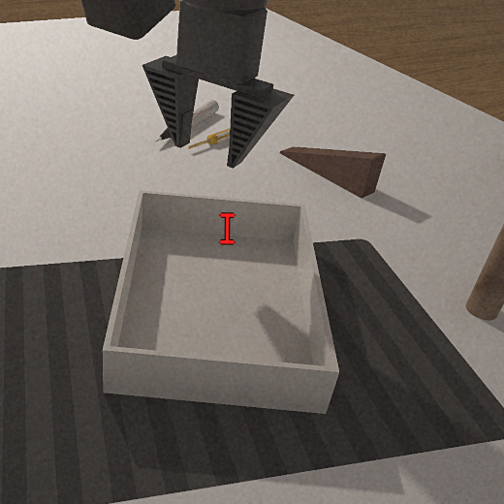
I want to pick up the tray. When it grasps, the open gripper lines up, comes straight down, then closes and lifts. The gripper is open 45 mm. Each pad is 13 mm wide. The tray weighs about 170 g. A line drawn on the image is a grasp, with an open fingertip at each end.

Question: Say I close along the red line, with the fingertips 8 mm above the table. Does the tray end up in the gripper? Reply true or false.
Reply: true
